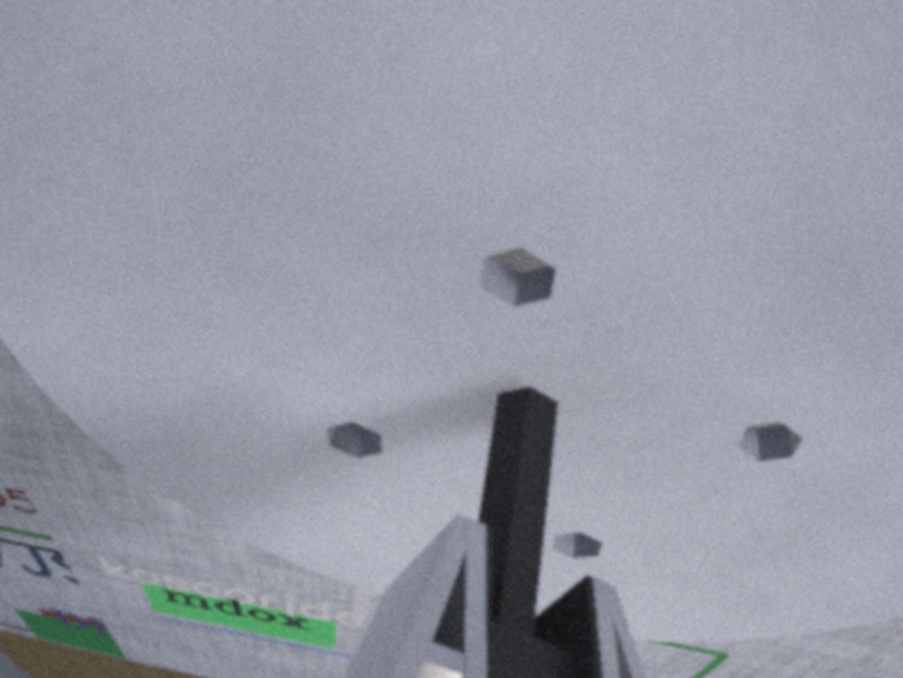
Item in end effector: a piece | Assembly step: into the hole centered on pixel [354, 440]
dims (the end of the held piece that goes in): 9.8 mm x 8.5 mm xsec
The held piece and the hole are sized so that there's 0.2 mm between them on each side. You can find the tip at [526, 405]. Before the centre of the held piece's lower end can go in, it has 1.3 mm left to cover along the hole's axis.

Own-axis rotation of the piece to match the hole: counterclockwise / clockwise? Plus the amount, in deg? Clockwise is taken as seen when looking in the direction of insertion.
0°

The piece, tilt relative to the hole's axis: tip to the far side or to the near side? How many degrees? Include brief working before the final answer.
Tip at [526, 405]
30 mm back along its center line: [501, 593]
If it were straight, that would be at [497, 595]
The difference has a component of 3.3 px to the near side
At about 3.71 px/mm, that's 3.3 / 3.71 = 0.9 mm
Its rear end leans asin(0.9 / 30) = 2° that way, so its tip points to the far side
Final answer: Far side, 2°

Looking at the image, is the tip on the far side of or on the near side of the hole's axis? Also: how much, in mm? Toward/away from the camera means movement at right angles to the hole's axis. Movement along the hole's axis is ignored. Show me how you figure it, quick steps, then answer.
Tip at [526, 405], hole at [354, 440]
Gap along the axis ≈ 1.3 mm
Pushed straight in, it lands at [527, 398]
Its miss has a component of 78.0 px to the near side
Scale that way ≈ 3.97 px/mm
Offset = 78.0 / 3.97 = 19.6 mm
Final answer: Near side, 19.6 mm

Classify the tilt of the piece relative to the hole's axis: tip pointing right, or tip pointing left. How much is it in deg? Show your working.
Tip at [526, 405]
30 mm back along its center line: [501, 593]
If it were straight, that would be at [497, 595]
The difference has a component of 2.8 px right
At about 8.14 px/mm, that's 2.8 / 8.14 = 0.3 mm
Its rear end leans asin(0.3 / 30) = 1° that way, so its tip points left
Final answer: Left, 1°

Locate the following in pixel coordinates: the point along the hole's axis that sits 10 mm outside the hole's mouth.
[340, 492]
